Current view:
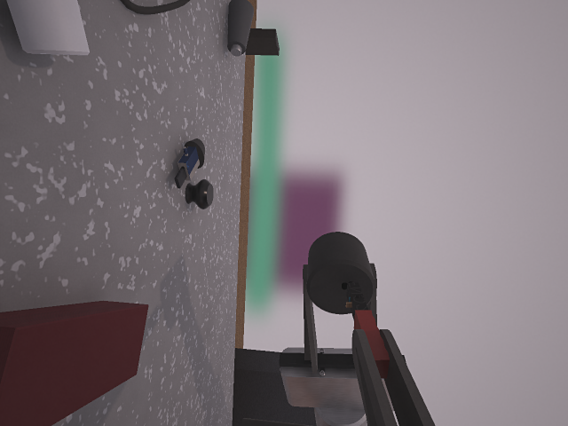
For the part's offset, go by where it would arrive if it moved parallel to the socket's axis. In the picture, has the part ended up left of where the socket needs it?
No
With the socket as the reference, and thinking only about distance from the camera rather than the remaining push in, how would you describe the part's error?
Closer to the camera than the target
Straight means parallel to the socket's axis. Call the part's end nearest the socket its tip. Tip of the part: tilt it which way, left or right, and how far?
6° to the right
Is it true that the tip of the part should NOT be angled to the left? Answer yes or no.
yes
